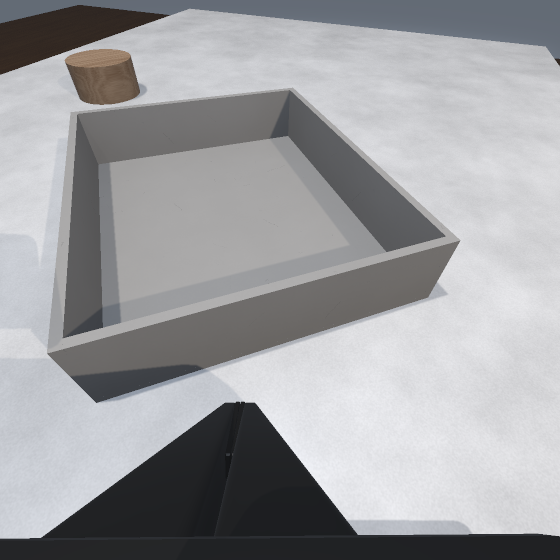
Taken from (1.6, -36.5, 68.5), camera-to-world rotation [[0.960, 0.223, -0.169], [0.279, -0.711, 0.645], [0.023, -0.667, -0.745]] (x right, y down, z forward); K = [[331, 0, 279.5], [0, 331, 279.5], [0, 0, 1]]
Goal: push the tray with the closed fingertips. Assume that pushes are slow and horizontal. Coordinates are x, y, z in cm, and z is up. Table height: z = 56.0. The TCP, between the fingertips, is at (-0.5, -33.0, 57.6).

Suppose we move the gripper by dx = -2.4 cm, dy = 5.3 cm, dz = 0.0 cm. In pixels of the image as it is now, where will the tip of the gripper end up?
(232, 279)

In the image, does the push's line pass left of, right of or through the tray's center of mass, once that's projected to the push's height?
Through it

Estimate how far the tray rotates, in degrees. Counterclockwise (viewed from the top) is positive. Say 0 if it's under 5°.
0
